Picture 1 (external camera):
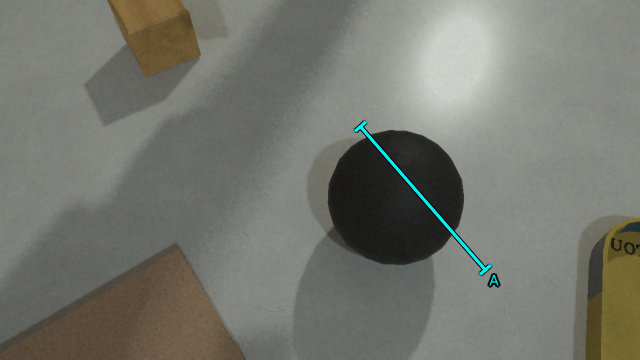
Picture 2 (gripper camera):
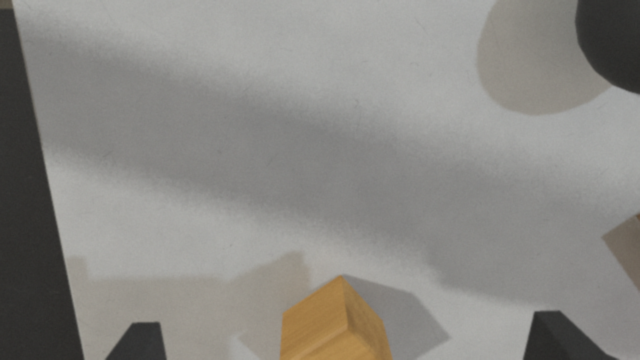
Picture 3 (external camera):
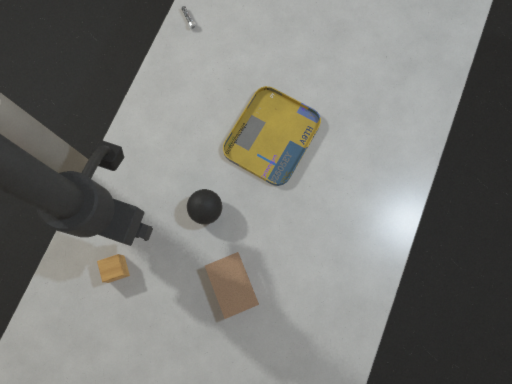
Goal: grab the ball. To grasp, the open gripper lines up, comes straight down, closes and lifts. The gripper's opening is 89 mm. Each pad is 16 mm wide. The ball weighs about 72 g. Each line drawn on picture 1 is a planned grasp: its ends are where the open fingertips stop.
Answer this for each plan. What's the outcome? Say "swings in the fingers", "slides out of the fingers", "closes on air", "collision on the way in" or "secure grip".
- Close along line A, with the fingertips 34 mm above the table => secure grip
